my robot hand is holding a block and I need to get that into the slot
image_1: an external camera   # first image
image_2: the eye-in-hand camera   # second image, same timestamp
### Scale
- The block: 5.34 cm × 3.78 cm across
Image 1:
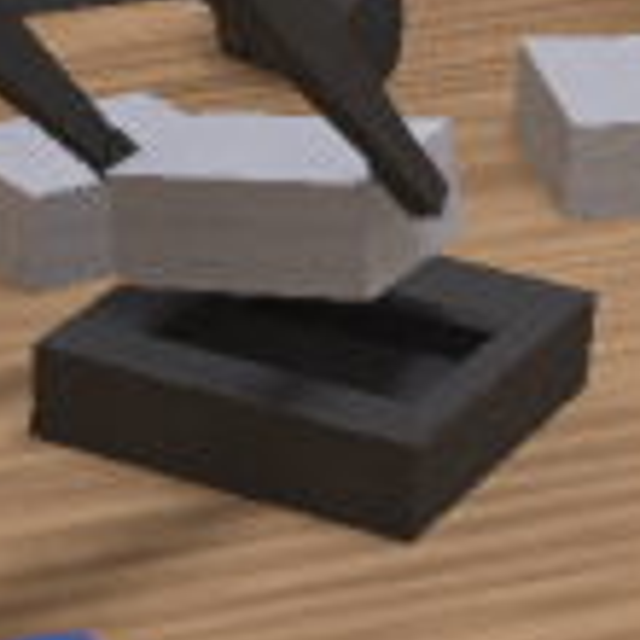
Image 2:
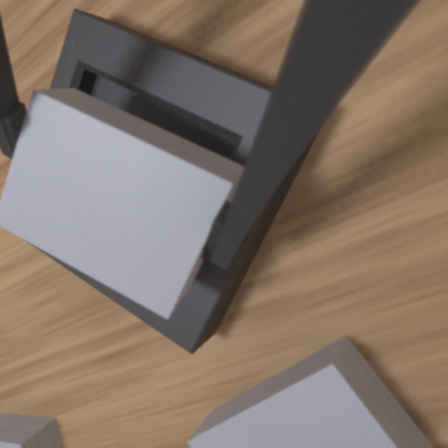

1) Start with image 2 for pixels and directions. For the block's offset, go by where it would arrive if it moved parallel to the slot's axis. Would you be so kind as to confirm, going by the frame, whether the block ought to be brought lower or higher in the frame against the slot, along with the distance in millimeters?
Higher, 7.6 mm
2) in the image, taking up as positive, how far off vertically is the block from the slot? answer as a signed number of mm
-7.6 mm
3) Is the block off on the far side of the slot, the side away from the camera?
No
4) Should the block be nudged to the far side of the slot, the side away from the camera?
Yes
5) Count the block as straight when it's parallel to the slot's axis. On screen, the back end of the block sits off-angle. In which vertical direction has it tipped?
Down
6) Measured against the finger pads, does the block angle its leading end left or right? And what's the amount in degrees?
0°
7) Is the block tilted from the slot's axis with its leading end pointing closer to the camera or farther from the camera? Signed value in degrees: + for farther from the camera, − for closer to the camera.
+9
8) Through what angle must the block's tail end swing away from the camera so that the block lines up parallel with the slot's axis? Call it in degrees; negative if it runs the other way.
+9
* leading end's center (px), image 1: (290, 259)
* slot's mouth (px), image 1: (322, 326)
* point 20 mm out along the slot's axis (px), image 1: (329, 228)
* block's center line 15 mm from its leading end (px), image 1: (281, 184)
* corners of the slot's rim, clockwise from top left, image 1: (145, 329), (244, 260), (498, 323), (408, 398)
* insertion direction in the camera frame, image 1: [0.00, 0.87, 0.49]
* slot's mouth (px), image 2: (128, 162)
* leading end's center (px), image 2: (131, 188)
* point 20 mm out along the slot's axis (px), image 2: (91, 166)
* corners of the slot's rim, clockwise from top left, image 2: (80, 68), (233, 140), (178, 261), (44, 180)
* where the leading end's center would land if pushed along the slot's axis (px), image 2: (149, 184)
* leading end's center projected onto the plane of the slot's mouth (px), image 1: (287, 310)
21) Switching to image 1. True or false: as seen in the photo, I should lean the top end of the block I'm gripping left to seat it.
False
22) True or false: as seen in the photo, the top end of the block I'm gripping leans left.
True
